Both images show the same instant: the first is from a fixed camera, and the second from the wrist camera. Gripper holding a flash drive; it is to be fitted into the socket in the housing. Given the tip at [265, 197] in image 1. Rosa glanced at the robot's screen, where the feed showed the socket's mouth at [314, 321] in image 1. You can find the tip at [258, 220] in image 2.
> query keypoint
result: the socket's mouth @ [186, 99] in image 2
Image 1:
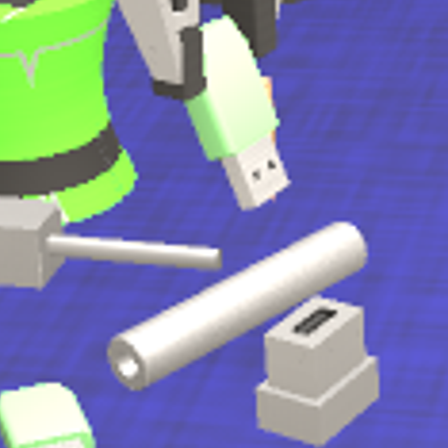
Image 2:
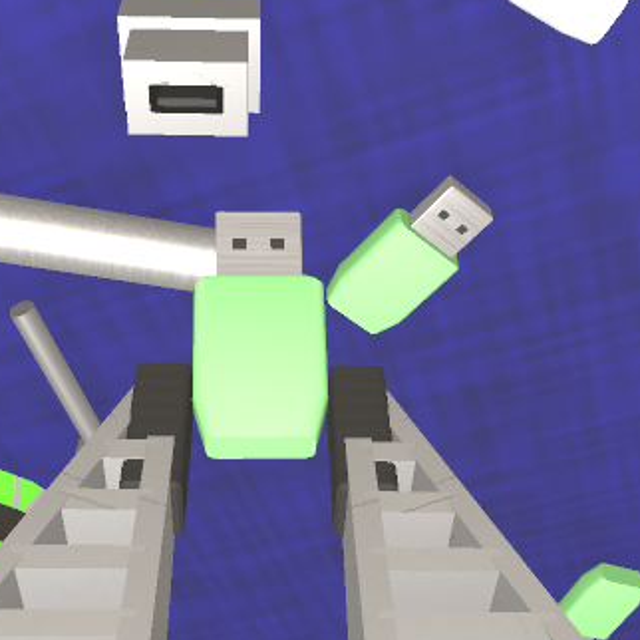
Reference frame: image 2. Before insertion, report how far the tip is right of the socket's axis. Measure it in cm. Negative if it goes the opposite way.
1.23
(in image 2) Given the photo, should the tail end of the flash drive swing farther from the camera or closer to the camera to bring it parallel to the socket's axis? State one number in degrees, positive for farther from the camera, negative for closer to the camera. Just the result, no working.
-21
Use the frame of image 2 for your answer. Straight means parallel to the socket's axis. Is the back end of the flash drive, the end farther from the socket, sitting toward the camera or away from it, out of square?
Away from it
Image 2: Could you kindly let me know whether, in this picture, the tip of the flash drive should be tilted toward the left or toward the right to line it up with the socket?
The tip should be tilted toward the right.
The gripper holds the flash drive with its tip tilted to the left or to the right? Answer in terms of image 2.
The tip is tilted to the left.
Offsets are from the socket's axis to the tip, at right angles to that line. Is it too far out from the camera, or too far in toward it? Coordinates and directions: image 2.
Too far out from the camera, 0.9 mm.
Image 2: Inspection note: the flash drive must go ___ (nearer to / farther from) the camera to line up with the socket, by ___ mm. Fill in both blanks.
Nearer to, 0.9 mm
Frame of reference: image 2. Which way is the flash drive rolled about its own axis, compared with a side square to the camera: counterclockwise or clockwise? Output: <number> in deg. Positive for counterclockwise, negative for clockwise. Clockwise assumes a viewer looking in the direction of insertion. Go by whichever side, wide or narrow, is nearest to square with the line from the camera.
-1
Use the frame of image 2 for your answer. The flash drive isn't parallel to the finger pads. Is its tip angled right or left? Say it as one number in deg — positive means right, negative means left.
-1
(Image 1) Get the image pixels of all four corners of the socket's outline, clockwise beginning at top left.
[289, 330], [320, 307], [338, 312], [307, 336]
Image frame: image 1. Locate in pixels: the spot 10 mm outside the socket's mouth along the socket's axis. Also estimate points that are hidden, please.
[311, 280]
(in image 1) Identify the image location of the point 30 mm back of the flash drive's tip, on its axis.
[210, 59]
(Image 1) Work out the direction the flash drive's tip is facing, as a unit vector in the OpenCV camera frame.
[0.35, 0.86, 0.36]
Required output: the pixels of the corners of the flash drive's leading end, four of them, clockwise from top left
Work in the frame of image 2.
[215, 210], [300, 210], [299, 230], [216, 230]
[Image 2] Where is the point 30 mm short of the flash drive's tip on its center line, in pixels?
[260, 406]
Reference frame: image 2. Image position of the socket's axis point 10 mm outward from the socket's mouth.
[182, 127]
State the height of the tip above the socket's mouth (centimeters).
3.43 cm
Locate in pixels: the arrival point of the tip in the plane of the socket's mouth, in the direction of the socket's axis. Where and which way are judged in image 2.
[259, 112]
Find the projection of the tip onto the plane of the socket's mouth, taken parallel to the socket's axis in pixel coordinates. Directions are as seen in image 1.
[275, 343]
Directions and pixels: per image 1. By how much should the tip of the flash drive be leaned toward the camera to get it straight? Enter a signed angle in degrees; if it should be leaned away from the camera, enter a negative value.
-12°
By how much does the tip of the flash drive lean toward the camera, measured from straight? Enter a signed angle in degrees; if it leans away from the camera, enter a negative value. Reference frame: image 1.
12°
